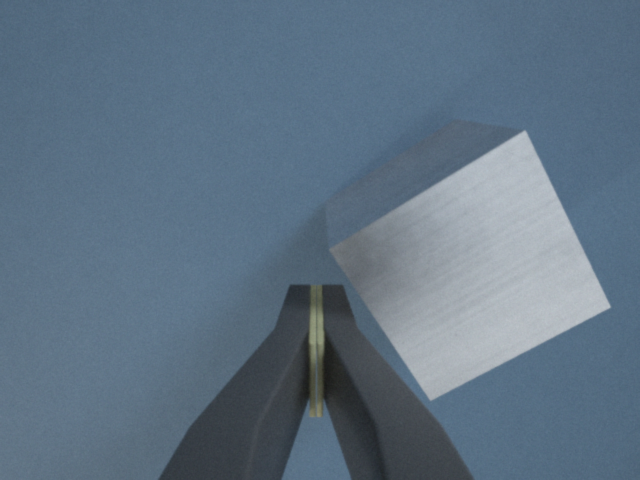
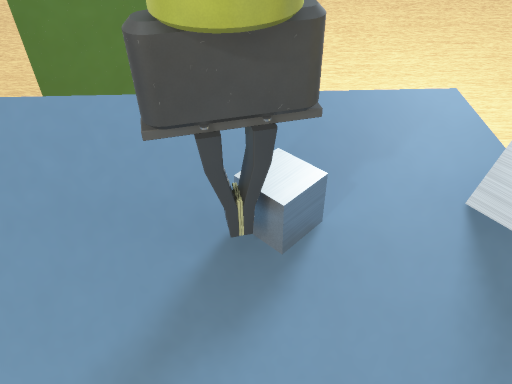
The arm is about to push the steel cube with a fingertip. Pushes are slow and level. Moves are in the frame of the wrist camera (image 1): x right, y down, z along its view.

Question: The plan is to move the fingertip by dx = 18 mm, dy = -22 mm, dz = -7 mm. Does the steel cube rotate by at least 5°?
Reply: Yes.

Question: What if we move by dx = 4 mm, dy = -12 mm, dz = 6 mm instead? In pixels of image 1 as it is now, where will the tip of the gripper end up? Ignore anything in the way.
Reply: [330, 273]

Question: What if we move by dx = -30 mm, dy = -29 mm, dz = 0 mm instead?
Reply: [210, 212]
